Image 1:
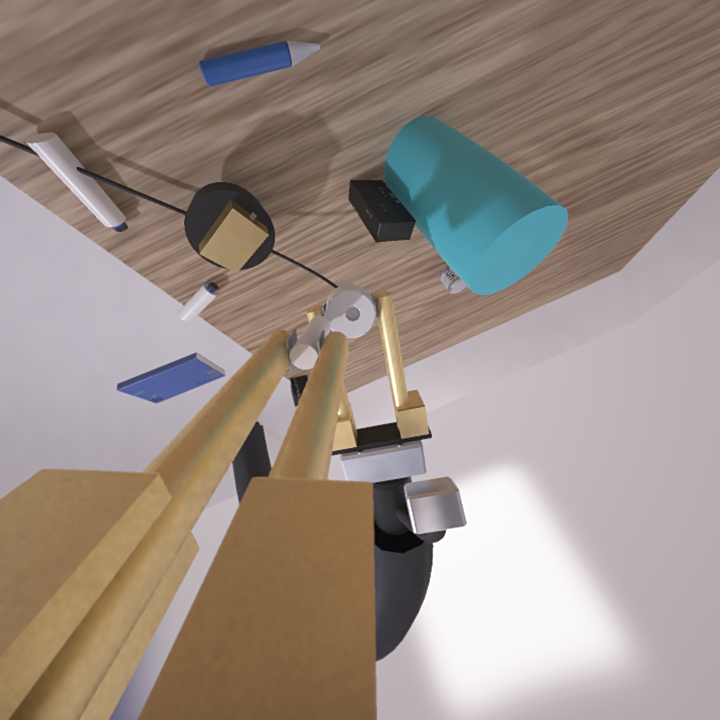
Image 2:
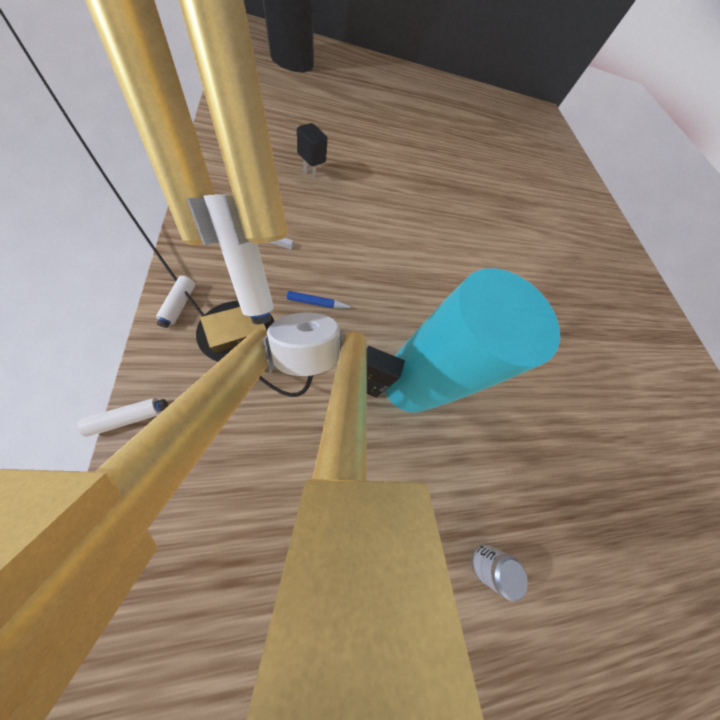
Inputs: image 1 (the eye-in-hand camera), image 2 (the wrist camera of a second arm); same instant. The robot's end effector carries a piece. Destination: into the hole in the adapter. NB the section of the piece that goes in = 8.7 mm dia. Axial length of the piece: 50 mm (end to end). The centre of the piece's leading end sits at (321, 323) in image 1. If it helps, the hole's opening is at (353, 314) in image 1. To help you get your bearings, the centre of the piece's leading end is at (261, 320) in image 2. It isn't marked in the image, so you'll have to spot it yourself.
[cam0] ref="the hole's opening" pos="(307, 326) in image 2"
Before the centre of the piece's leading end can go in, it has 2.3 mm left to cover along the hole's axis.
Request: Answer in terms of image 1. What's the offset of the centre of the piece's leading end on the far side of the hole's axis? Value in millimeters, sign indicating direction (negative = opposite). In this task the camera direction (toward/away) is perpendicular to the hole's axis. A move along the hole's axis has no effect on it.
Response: 7.1
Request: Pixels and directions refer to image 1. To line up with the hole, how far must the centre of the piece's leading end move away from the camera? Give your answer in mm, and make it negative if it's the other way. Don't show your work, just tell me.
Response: -7.1
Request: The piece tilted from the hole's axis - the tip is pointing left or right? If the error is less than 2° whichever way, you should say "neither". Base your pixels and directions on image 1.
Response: Right
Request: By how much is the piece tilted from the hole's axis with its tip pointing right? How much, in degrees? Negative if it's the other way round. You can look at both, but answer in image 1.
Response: 5
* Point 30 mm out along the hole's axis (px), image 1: (355, 331)
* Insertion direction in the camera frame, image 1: [-0.06, -0.49, 0.87]
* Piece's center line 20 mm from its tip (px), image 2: (249, 278)
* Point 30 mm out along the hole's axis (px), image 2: (300, 261)
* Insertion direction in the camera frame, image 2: [-0.03, 0.81, 0.59]
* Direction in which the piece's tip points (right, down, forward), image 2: [0.05, 0.84, 0.54]
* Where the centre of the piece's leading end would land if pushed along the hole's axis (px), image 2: (262, 325)
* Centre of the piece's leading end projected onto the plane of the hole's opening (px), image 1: (321, 321)
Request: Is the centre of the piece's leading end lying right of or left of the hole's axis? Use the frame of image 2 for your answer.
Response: Left
